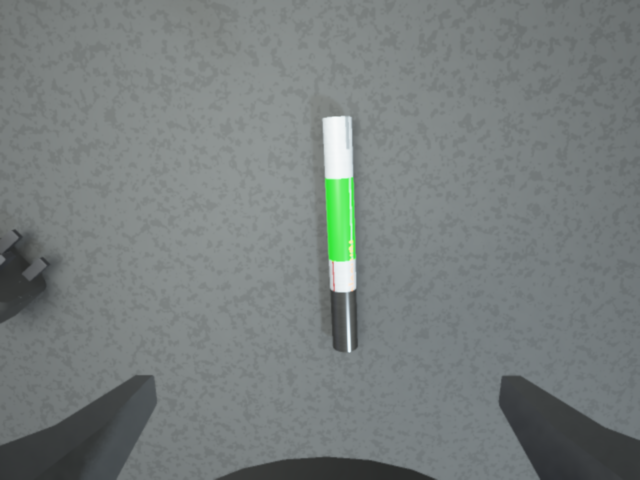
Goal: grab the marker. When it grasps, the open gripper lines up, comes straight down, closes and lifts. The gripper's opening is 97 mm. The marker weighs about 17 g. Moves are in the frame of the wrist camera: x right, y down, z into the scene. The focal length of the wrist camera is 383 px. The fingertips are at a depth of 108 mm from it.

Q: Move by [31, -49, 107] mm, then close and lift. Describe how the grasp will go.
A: The fingers miss it, and close on air.

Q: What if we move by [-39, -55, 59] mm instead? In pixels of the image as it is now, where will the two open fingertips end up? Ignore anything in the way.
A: [123, 211] and [345, 209]

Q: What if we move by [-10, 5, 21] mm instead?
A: [152, 378] and [440, 378]
